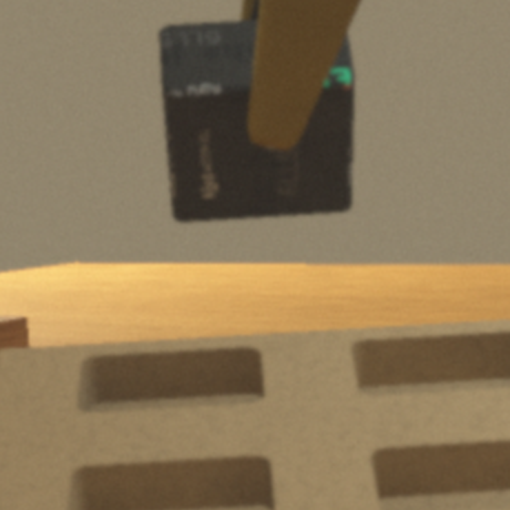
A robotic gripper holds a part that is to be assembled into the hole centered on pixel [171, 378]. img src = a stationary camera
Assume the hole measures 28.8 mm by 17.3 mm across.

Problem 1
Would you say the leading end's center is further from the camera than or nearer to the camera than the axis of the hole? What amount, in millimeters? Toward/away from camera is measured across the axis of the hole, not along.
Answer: further, 12 mm
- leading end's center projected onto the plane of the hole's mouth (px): [266, 334]

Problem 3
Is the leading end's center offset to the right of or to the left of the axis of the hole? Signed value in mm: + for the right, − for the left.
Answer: 16

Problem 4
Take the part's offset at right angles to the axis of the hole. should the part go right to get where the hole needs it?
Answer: no
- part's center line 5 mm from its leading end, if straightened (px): [258, 154]
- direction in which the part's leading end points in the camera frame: [0.01, 0.66, 0.75]
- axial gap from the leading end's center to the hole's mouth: 27 mm

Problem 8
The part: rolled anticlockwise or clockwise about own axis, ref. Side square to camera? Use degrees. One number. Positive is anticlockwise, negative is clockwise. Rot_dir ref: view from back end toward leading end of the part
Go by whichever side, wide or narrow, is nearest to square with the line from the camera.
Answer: 3
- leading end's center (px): [259, 184]
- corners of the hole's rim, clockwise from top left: [81, 356], [260, 346], [265, 402], [76, 413]
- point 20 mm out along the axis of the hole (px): [161, 264]

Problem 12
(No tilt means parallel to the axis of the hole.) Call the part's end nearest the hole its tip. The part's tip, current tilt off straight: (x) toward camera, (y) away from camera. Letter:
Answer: y

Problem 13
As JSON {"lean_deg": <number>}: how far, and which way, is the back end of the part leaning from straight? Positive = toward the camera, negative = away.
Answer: {"lean_deg": 18}
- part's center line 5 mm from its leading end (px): [258, 160]
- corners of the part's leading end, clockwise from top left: [172, 158], [339, 147], [349, 212], [176, 223]
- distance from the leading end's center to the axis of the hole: 20 mm
